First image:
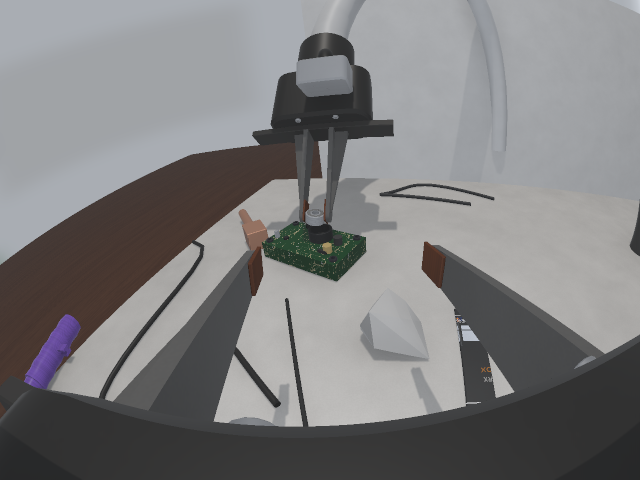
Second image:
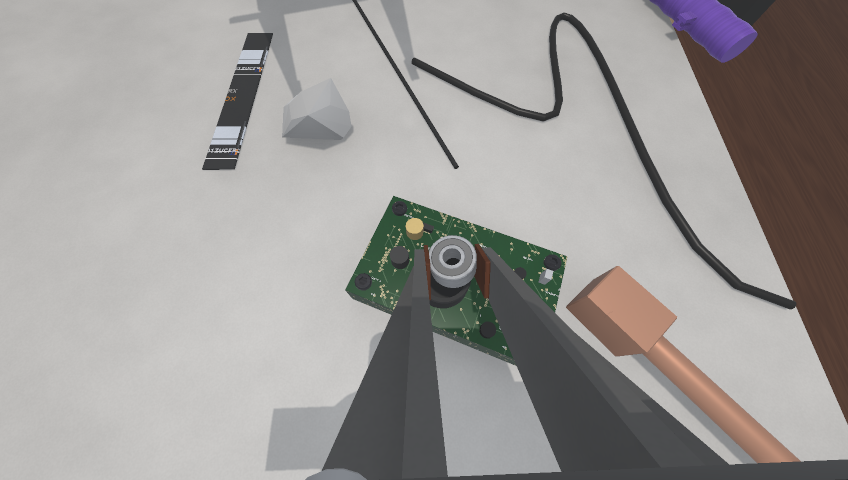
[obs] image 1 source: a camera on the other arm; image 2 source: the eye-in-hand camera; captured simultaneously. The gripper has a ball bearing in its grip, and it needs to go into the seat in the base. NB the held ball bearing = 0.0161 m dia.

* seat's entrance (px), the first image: (319, 228)
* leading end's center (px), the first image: (315, 221)
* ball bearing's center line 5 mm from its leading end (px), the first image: (315, 215)
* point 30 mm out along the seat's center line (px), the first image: (315, 195)
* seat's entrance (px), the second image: (443, 275)
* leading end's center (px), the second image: (453, 265)
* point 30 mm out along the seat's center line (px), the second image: (450, 243)
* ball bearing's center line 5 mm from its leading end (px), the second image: (452, 260)
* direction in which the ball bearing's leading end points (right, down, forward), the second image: [0.15, 0.45, 0.88]
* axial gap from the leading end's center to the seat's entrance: 7 mm
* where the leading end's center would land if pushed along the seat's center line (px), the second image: (451, 272)
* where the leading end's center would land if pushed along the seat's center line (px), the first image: (316, 229)

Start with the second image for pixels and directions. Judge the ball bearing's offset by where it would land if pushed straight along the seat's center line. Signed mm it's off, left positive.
-3 mm

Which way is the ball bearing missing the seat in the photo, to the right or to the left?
It's missing it to the right.

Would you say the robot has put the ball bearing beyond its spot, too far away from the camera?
Yes

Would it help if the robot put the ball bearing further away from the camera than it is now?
No

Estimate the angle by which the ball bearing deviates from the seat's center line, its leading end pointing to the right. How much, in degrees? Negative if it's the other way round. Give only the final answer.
9

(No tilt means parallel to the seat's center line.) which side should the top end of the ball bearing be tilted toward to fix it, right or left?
right

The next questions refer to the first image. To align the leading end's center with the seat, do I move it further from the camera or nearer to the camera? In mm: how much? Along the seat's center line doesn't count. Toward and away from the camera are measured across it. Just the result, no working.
0 mm
